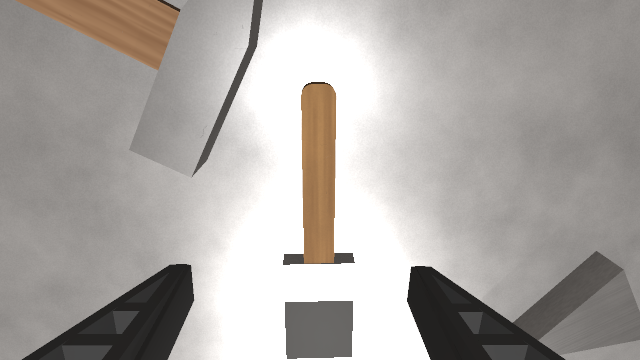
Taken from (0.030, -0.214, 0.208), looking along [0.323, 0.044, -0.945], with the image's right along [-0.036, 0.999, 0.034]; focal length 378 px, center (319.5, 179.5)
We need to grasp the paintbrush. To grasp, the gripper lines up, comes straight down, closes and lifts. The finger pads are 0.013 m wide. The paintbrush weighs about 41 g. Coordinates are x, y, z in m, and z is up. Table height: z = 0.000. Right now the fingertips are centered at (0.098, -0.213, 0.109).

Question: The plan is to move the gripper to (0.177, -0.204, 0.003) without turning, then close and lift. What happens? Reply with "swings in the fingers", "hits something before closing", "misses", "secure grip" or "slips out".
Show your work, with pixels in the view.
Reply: Open fingertips: (264, 292) and (367, 293)
Their height above the table: 0.003 m
Way in: clear.
The fingers overlap it by 0.010 m from their tips.
Width at the pads: 0.042 m
Once gripped, the pads press on it head-on.
Weight: about 41 g
Center of mass: (318, 258), 0.027 m horizontally from the middle of where it's gripped
The pads can hold that.
Answer: secure grip

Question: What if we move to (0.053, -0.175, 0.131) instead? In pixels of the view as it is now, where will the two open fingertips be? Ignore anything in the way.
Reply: (329, 168) and (629, 174)

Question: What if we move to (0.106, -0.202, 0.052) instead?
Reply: (254, 226) and (398, 227)

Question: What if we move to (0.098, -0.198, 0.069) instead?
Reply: (259, 226) and (421, 228)

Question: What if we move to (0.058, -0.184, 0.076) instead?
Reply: (295, 132) and (478, 136)

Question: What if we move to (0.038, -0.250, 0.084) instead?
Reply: (80, 70) and (294, 76)

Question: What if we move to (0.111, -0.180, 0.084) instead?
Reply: (302, 275) and (473, 276)

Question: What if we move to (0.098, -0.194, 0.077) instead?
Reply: (267, 234) and (436, 236)
